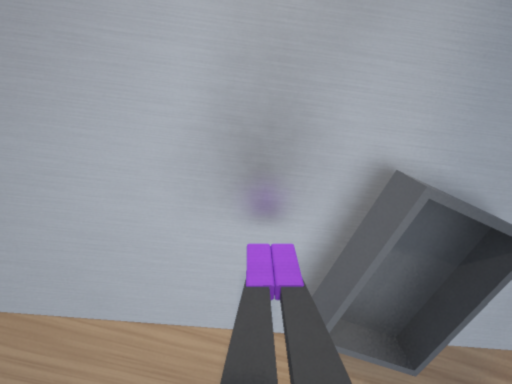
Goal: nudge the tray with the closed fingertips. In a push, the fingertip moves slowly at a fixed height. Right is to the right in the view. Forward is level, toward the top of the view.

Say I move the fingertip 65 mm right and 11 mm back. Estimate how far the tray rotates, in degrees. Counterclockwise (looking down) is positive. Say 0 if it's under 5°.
-16

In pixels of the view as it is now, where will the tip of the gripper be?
(401, 267)

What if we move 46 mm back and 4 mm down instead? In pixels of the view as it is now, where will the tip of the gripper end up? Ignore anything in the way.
(268, 318)

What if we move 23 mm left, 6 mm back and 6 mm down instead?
(223, 254)
